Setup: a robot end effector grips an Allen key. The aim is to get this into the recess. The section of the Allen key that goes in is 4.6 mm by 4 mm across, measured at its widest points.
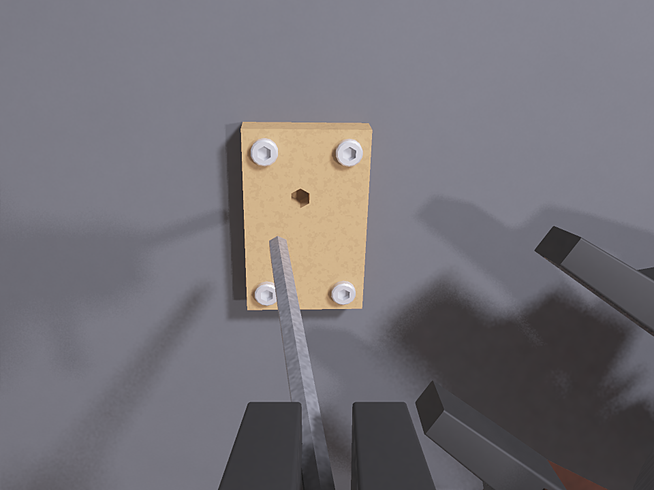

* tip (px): (277, 243)
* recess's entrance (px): (300, 198)
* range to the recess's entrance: 15.3 cm
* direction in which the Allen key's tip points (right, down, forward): [-0.15, -0.48, 0.86]
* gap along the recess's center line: 17.0 mm
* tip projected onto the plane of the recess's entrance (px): (278, 216)
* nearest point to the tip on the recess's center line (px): (302, 224)
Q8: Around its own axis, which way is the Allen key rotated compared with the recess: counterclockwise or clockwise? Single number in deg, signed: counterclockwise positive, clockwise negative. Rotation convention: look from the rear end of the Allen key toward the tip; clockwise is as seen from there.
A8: 1
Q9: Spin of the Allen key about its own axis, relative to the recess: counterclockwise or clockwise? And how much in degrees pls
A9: counterclockwise, 1°
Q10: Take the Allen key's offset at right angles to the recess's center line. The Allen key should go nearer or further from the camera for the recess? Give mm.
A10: Nearer, 4.7 mm.
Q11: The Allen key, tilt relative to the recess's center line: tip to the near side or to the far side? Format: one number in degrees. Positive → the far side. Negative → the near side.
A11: -4
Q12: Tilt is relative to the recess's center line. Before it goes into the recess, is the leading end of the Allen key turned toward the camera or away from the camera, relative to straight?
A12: toward
